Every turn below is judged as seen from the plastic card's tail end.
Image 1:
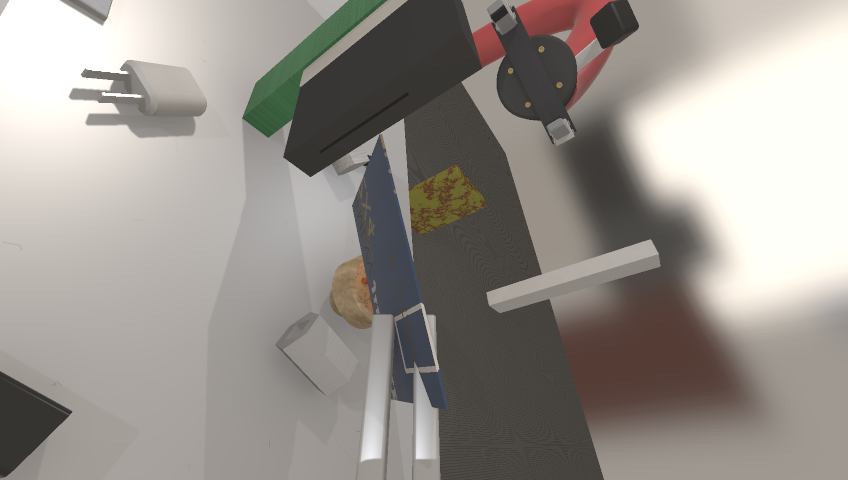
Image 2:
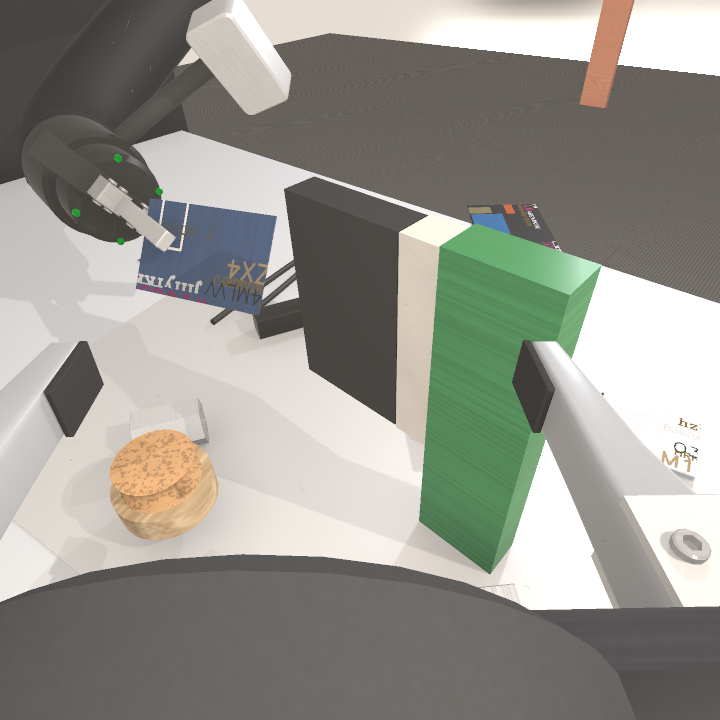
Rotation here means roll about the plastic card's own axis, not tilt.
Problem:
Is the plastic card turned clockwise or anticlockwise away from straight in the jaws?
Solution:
clockwise

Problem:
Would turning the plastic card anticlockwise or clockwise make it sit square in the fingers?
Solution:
anticlockwise

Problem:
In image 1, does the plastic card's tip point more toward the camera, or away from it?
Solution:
away
